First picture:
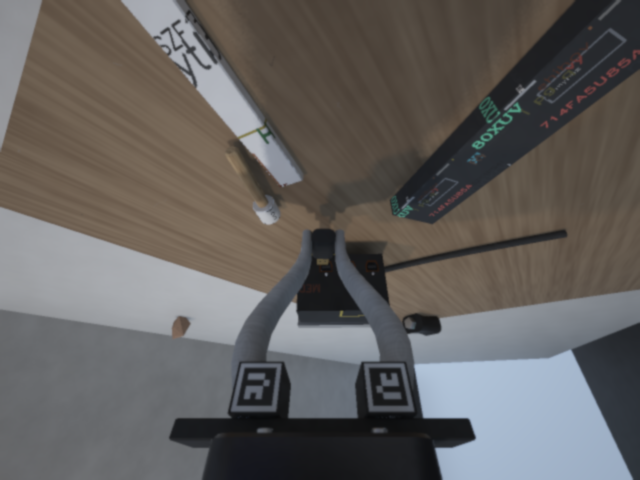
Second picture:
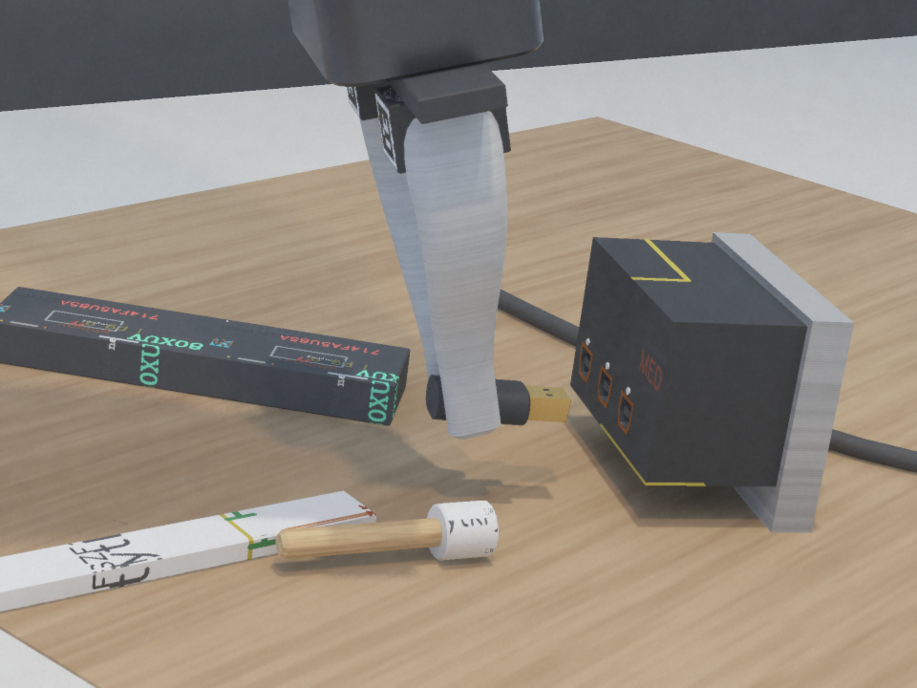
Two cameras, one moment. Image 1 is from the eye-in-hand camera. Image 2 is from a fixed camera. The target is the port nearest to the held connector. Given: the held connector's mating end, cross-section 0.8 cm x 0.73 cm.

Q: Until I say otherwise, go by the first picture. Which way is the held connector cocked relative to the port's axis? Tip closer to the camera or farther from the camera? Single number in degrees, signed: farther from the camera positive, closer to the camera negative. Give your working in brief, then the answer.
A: If it were straight, the held connector would be seen about 26° from end-on
It's seen about 24° from end-on
Its tail end leans 26 - 24 = 2° closer to the camera, so its tip points farther from the camera
Answer: +2
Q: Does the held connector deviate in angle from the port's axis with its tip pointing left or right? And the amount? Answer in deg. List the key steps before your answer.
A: Tip at (322, 259)
30 mm back along its center line: (323, 240)
If it were straight, that would be at (322, 239)
The difference has a component of 1.3 px right
At about 1.57 px/mm, that's 1.3 / 1.57 = 0.8 mm
Its tail end leans asin(0.8 / 30) = 2° that way, so its tip points left
Answer: left, 2°
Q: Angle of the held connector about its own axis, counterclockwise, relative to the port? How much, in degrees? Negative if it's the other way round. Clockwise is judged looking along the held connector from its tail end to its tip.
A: -1
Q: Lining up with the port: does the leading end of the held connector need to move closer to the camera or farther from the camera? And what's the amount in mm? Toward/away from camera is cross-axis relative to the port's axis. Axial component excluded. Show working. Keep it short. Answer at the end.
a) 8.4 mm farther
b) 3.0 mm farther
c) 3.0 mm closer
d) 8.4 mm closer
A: The first picture: tip at (322, 259), port at (326, 266)
The second picture: tip at (565, 406), port at (625, 413)
Let g be the gap along the axis, d the offset away from the first picture's camera, and s the offset to the right in the first picture
s ≈ -2.7 mm
In the first picture it looks 4.9 mm out along the axis: 0.41 g + 0.91 d + 0.01 s = 4.9
In the second picture it looks 16.2 mm out along the axis: 0.94 g + 0.14 d + 0.32 s = 16.2
Solving: g = 18.6 mm, d = -3.0 mm
Answer: b
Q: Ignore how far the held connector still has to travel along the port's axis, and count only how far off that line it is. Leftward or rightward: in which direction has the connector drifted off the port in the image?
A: Leftward
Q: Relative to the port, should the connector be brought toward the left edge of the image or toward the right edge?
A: It should be brought toward the right edge.
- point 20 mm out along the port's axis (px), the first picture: (326, 255)
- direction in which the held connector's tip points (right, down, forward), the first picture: [-0.03, 0.48, 0.88]
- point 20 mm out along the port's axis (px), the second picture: (556, 412)
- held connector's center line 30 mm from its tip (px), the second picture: (458, 398)
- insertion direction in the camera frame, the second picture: [0.96, 0.03, 0.26]
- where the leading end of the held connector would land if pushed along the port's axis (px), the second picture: (629, 407)
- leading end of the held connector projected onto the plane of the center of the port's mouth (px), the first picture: (322, 269)
